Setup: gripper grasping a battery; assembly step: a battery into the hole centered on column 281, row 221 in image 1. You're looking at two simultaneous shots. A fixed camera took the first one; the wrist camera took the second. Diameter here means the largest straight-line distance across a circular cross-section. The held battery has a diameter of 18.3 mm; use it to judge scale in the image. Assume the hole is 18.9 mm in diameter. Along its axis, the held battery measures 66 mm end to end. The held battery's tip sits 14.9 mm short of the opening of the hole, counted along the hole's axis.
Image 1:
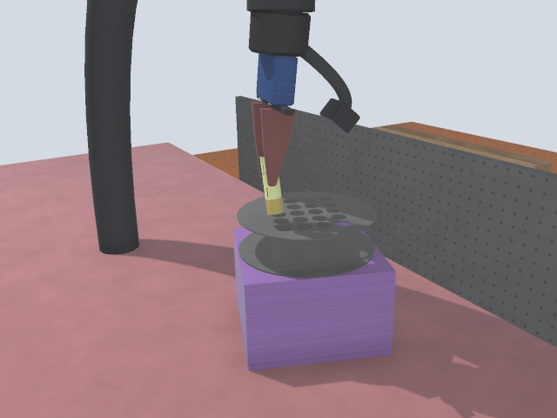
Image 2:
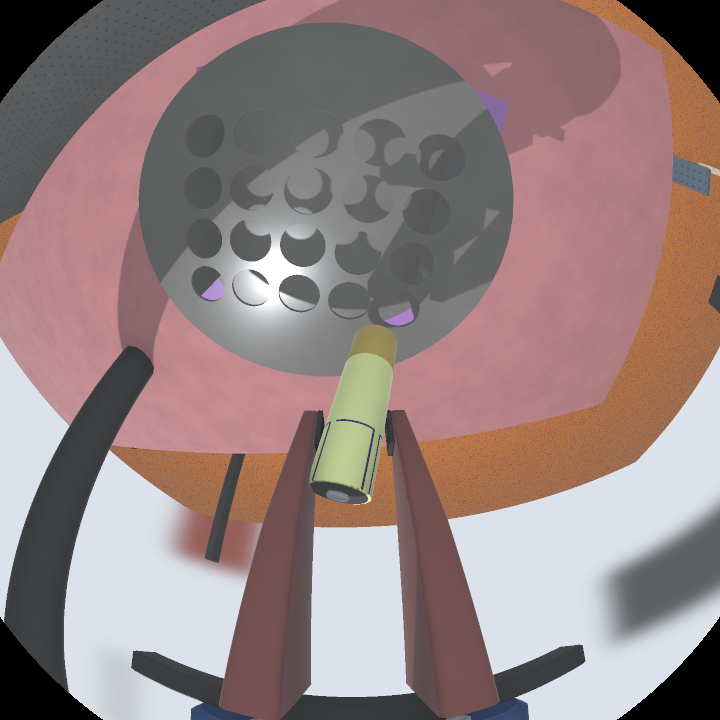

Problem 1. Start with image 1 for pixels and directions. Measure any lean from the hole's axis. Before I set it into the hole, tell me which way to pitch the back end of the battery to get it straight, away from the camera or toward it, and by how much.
Toward the camera by 9°
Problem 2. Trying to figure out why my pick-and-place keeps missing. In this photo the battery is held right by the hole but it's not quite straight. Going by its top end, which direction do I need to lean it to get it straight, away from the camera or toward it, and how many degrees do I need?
Toward the camera, 9°
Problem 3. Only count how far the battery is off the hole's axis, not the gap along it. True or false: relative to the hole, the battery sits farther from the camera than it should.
False
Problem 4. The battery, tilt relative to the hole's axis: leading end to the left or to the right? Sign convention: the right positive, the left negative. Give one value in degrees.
6
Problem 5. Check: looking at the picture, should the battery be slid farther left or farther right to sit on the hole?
Farther right
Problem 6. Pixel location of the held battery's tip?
(275, 213)
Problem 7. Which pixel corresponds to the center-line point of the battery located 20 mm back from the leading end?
(273, 195)
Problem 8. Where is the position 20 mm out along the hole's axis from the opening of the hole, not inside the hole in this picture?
(281, 204)
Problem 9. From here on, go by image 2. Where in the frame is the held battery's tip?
(375, 341)
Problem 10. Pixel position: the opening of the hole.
(349, 301)
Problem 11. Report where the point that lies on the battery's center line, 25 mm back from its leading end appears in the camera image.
(365, 386)
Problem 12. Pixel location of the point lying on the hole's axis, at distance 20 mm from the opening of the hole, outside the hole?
(346, 326)
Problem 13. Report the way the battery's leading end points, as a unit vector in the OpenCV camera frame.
[0.19, -0.68, 0.71]
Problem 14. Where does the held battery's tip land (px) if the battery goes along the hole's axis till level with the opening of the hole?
(374, 322)
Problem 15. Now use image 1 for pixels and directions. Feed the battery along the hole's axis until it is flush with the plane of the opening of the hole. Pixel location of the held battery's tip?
(275, 225)
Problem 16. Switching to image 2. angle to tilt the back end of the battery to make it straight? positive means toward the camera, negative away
+3°
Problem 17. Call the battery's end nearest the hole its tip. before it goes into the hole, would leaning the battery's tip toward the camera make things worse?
yes
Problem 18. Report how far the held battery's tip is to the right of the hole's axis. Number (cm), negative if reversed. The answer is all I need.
1.2
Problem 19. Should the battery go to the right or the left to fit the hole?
It should go to the left.
